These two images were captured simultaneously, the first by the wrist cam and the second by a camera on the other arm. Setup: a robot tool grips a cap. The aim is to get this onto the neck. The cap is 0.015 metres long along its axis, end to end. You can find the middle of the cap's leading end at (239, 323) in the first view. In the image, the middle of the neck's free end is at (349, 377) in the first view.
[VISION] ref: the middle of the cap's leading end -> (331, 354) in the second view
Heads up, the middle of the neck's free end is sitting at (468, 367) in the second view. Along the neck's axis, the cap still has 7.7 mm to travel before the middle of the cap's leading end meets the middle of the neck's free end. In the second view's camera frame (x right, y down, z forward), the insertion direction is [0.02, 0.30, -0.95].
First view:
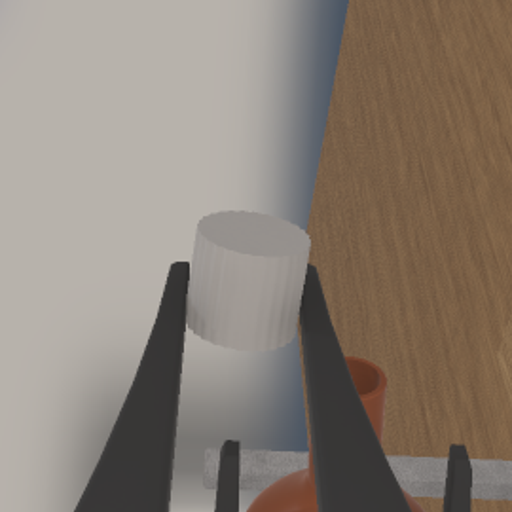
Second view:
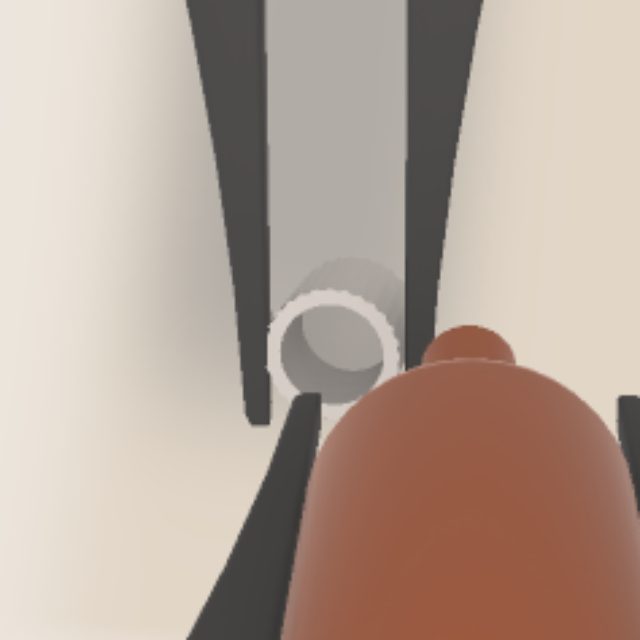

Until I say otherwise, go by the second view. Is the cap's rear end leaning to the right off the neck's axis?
yes
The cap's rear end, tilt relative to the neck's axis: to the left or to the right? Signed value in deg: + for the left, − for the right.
-7
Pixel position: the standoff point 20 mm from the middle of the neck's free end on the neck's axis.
(468, 299)
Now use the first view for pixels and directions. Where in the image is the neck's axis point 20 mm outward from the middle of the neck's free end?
(357, 261)
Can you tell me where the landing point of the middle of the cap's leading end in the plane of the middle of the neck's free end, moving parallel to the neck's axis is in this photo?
(238, 366)
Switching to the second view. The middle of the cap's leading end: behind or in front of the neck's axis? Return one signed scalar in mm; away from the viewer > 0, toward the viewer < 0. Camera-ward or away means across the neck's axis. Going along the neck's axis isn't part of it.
3.4
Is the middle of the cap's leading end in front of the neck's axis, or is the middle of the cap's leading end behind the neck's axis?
behind
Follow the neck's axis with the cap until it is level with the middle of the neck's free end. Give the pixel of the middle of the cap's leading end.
(326, 383)
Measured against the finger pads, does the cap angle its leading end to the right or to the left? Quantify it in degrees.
left, 7°
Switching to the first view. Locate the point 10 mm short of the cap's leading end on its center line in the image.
(249, 262)
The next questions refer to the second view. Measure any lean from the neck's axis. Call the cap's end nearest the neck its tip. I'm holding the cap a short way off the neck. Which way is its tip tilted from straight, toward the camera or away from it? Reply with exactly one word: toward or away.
toward
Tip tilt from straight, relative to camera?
6° toward the camera.
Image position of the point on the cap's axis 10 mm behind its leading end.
(347, 329)
